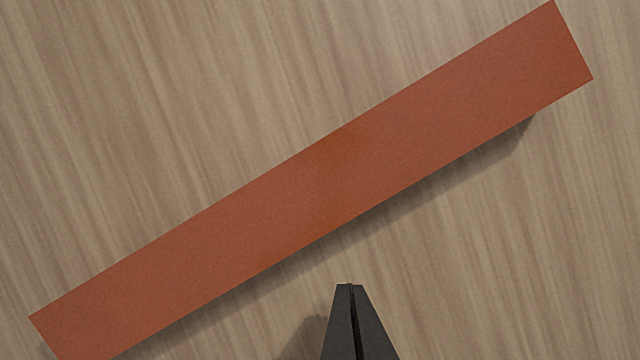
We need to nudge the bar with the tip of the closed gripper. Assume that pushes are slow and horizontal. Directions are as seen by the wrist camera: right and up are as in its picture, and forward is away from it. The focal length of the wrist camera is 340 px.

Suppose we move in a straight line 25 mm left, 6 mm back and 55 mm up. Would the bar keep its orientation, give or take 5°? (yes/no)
no

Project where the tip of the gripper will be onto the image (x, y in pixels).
[288, 163]
